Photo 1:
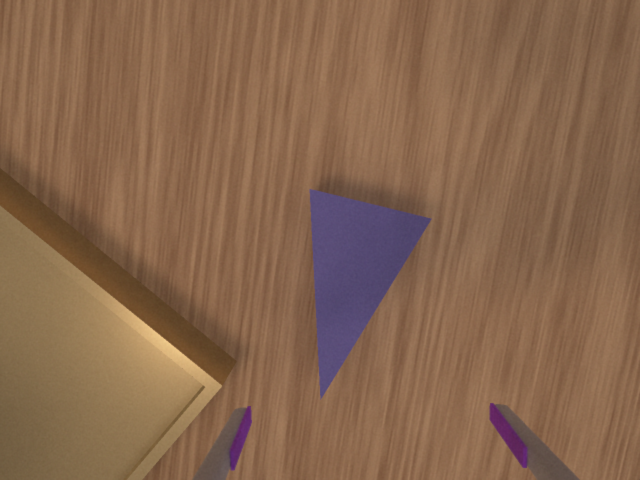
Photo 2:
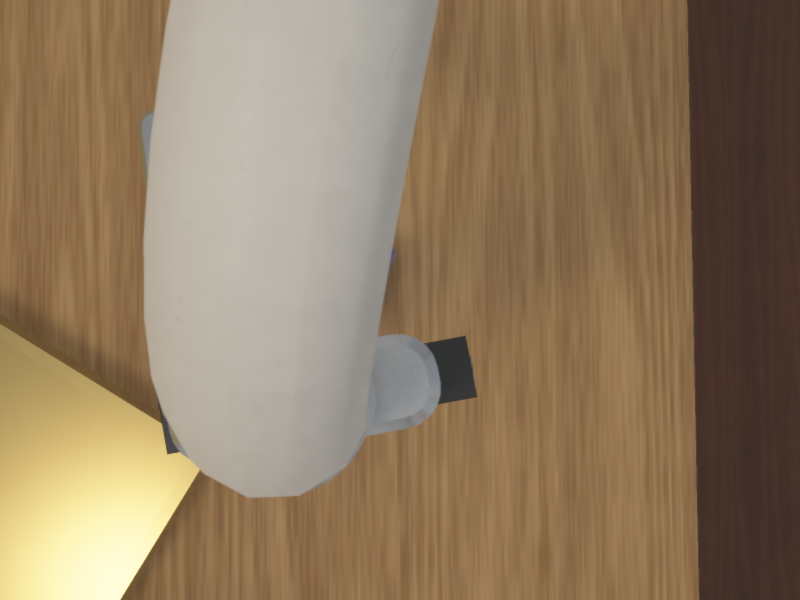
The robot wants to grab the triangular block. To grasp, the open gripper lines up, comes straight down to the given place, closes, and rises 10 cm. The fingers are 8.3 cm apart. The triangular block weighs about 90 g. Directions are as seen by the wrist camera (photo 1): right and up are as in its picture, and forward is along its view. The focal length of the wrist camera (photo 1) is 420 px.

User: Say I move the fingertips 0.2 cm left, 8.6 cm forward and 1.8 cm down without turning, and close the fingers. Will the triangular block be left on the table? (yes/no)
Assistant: no
